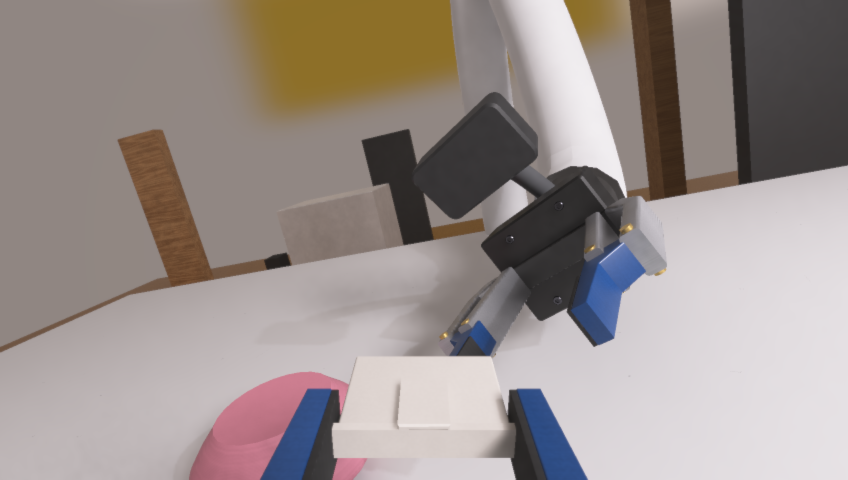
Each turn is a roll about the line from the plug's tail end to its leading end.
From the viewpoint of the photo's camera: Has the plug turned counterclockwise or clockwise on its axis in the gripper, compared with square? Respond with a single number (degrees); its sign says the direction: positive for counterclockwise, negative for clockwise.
0
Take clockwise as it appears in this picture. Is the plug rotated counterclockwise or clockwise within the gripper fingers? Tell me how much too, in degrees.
0°
